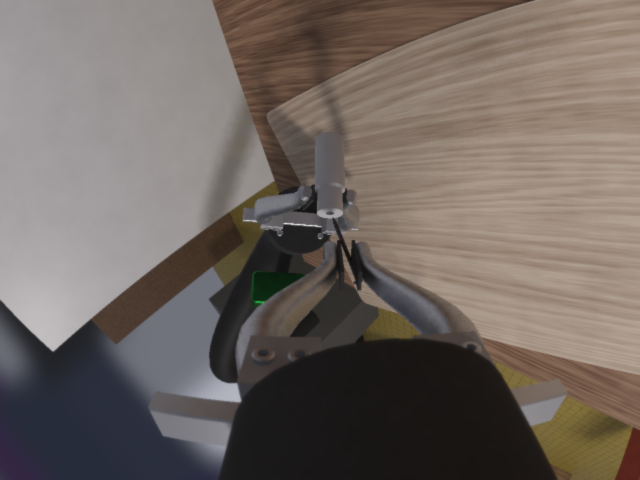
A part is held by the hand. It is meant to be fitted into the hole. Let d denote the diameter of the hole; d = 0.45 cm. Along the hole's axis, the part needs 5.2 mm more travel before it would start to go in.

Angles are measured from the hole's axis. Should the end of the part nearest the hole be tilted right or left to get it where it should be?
right
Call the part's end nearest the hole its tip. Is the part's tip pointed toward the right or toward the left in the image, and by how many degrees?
Toward the left, 19.8°
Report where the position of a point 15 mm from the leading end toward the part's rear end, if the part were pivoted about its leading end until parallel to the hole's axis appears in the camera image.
[332, 246]
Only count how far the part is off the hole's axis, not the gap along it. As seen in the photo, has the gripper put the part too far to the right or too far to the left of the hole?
It has put it too far to the right.
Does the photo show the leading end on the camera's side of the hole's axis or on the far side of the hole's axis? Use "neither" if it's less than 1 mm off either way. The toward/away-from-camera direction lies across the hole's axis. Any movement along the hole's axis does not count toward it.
Camera's side
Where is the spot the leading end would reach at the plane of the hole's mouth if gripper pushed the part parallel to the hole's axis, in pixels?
[332, 207]
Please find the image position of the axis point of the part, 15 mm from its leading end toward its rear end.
[343, 244]
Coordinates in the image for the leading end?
[332, 216]
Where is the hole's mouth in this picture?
[330, 213]
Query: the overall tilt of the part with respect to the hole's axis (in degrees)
19.8
